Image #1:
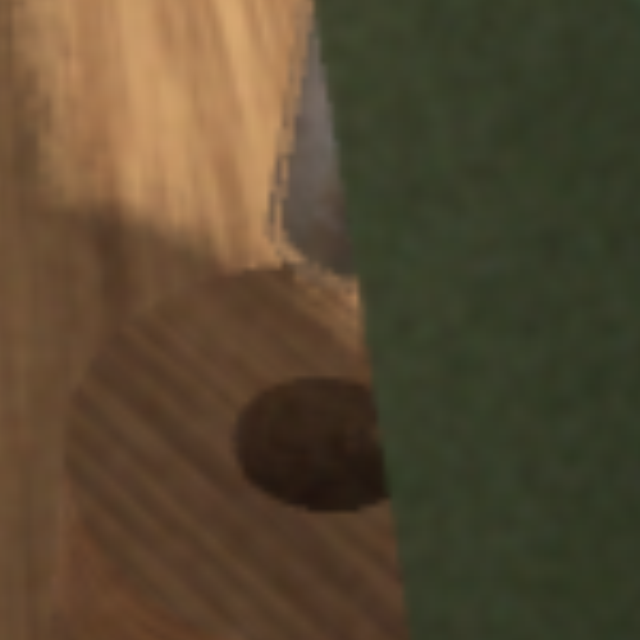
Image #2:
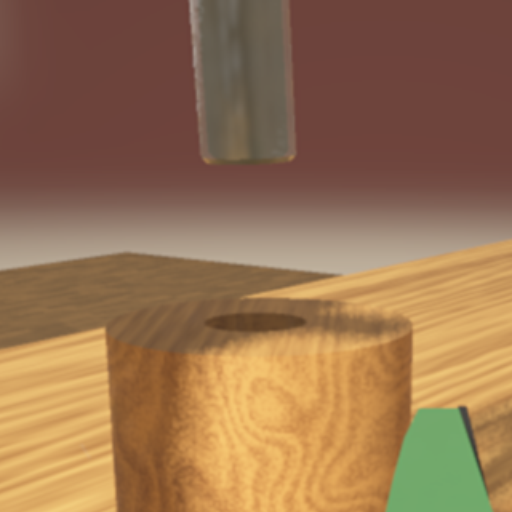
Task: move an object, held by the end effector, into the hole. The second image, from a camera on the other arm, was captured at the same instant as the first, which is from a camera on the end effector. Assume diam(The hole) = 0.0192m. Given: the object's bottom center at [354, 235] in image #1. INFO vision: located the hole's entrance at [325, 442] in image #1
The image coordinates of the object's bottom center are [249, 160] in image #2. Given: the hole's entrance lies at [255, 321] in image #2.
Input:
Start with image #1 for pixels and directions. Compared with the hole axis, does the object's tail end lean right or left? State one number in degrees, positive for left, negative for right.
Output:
-1

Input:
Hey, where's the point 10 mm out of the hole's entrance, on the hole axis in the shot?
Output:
[339, 377]

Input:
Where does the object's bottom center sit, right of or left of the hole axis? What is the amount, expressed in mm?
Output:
1.1 mm left

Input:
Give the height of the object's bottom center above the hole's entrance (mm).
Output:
29.2

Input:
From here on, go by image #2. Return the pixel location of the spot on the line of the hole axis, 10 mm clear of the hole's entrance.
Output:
[254, 268]

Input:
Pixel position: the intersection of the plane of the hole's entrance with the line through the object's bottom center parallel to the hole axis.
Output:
[252, 320]

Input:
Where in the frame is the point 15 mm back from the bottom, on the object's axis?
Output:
[243, 72]

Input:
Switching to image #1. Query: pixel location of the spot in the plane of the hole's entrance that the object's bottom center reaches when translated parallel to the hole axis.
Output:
[315, 440]

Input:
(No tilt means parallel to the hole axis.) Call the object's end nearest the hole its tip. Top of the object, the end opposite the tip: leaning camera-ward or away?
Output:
Camera-ward

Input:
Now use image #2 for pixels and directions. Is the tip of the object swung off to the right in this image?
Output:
Yes.

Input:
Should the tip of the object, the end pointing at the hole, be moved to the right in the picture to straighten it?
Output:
No
